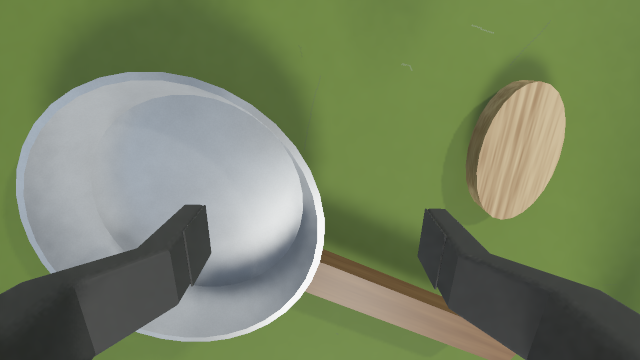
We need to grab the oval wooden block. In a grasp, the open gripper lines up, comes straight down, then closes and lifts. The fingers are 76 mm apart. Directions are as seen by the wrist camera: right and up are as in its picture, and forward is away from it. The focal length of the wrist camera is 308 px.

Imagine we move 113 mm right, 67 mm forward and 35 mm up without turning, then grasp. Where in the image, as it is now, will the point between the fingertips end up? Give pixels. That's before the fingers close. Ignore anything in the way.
[512, 150]

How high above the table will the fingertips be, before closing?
5 mm

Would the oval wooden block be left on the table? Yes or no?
No

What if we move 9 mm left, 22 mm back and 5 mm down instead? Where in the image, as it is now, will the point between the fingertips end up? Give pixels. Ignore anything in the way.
[284, 260]

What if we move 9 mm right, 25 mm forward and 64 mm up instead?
[336, 75]
